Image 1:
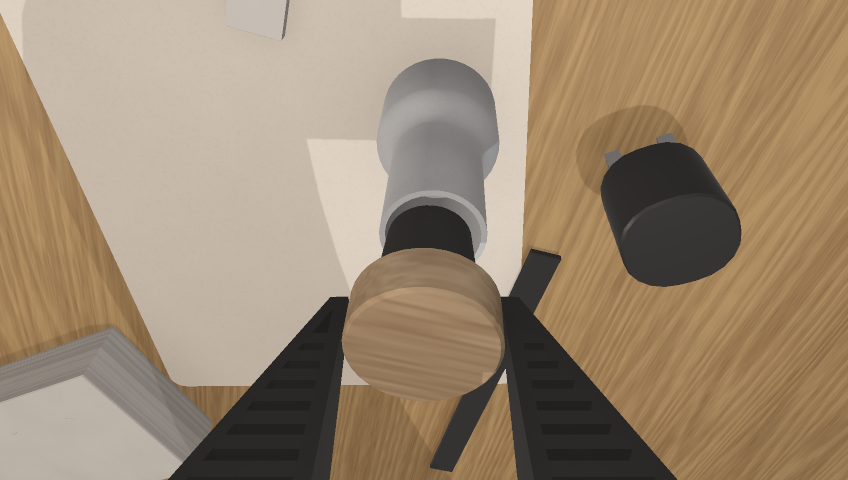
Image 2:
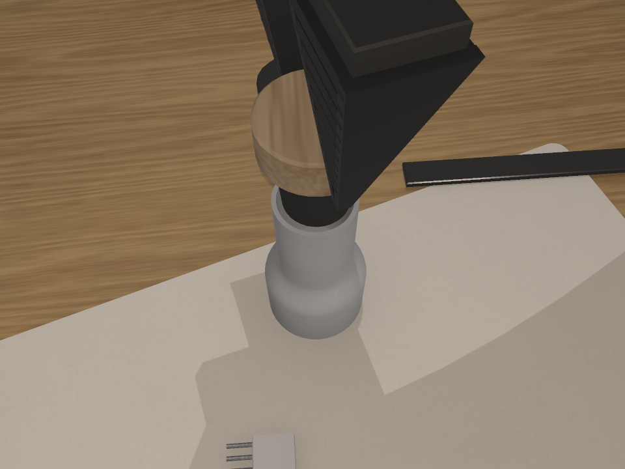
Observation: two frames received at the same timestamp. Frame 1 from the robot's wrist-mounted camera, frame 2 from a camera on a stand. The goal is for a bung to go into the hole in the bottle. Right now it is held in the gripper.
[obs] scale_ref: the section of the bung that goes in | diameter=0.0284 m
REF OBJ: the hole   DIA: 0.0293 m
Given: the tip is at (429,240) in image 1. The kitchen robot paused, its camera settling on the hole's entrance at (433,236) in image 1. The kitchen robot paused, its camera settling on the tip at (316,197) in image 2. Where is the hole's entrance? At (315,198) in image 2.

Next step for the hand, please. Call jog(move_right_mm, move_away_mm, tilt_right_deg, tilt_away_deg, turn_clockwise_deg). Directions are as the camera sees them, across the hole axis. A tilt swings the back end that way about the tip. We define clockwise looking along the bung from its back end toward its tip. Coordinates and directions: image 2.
jog(-0.4, 0.9, 0, 0, 0)
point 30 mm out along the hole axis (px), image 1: (429,303)
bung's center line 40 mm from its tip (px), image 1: (423,337)
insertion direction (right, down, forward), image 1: [0.04, -0.60, 0.80]
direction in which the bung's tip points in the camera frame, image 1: [0.04, -0.60, 0.80]
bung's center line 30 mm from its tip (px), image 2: (316,144)
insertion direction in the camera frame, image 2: [0.01, 0.51, 0.86]
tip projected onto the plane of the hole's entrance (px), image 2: (316,200)
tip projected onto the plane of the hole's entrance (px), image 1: (429,236)
